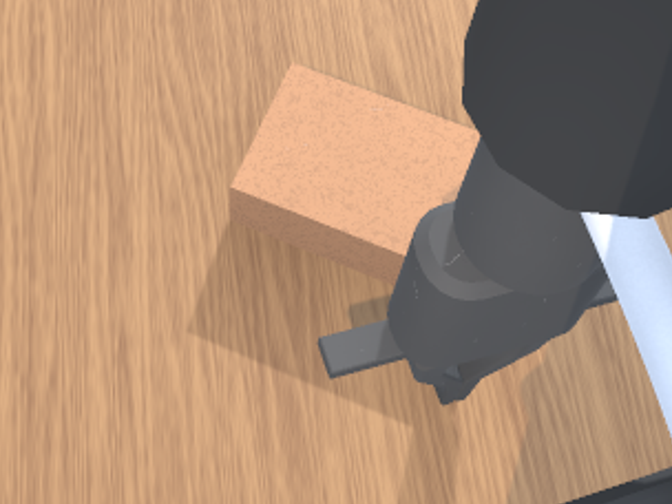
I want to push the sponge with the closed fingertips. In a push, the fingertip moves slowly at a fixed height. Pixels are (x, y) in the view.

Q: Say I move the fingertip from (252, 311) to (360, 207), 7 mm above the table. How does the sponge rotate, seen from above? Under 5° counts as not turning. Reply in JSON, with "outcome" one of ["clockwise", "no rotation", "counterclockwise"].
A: {"outcome": "no rotation"}
